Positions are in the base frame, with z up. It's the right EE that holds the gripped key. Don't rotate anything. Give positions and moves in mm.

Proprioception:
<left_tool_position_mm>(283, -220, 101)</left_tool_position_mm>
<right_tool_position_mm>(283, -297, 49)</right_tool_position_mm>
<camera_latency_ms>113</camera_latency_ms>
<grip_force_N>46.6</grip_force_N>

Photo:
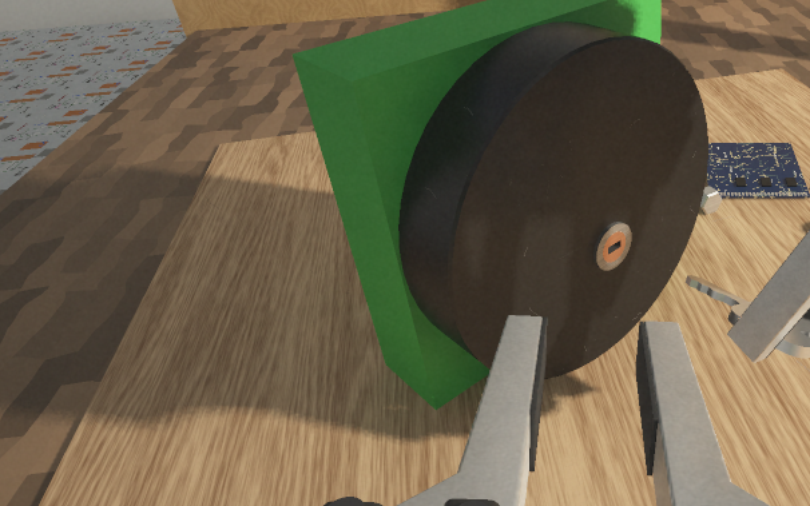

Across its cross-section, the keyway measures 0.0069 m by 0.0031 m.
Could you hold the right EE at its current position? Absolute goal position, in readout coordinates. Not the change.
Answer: (283, -297, 49)
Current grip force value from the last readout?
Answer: 46.6 N
